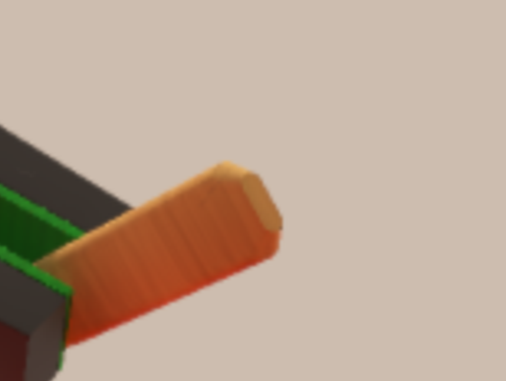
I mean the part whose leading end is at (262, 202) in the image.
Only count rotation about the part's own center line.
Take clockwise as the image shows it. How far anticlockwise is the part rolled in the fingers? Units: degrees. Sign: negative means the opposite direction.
-15
